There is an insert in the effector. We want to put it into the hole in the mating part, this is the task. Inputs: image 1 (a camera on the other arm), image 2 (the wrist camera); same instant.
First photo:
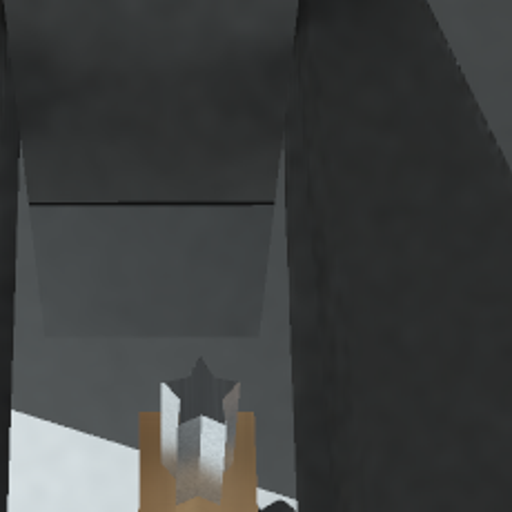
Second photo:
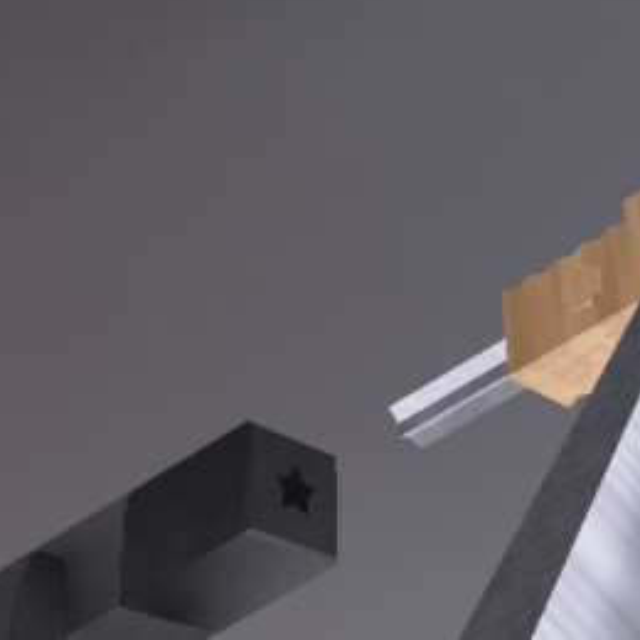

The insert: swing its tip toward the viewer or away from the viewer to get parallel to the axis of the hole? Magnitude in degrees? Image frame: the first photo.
0°
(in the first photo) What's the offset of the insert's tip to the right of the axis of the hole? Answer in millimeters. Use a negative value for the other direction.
3
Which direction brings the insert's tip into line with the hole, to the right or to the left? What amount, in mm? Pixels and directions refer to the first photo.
3 mm left
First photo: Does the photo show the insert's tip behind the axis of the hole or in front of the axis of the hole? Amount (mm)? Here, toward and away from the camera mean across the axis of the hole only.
2 mm in front
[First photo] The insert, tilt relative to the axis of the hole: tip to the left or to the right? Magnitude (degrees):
0°
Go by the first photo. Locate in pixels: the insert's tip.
(201, 394)
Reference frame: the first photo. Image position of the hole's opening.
(151, 239)
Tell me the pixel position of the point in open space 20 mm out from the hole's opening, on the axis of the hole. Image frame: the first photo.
(152, 385)
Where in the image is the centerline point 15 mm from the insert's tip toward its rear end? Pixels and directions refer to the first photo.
(197, 482)
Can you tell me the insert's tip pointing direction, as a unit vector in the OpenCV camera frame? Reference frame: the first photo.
[0.00, -0.61, -0.79]
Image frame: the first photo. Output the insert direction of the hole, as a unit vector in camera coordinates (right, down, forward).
[0.00, -0.60, -0.80]
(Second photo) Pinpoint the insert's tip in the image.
(408, 423)
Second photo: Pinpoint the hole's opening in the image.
(295, 490)
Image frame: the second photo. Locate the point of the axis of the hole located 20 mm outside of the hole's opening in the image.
(470, 388)
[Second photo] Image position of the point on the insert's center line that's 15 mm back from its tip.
(547, 342)
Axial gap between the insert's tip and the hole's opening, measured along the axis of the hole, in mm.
16 mm
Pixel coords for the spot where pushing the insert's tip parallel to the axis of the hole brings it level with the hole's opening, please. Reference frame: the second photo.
(270, 504)
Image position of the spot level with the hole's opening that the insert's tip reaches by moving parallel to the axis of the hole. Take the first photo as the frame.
(207, 280)
